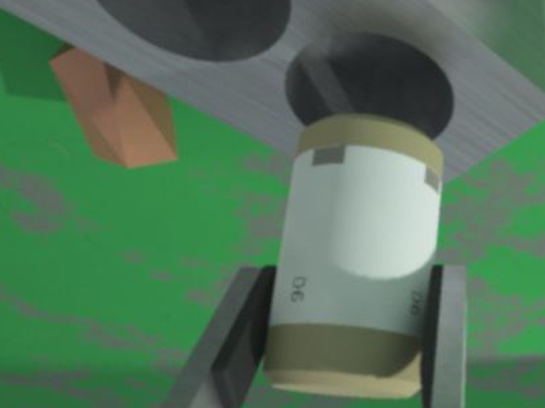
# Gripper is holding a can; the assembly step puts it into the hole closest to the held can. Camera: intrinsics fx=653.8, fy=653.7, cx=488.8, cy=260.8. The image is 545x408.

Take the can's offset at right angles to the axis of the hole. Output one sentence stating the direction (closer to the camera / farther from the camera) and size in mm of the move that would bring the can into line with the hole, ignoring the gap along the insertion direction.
Move it 2.4 mm closer to the camera.
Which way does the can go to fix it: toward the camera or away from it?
Toward the camera, 2.4 mm.
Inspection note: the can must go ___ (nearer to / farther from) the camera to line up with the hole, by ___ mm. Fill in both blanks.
Nearer to, 2.4 mm
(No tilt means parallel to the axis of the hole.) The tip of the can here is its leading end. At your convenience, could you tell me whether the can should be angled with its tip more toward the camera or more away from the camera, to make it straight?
Away
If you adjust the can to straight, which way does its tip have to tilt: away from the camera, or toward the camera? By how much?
Away from the camera, 16 degrees
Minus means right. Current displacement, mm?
-1.3 mm
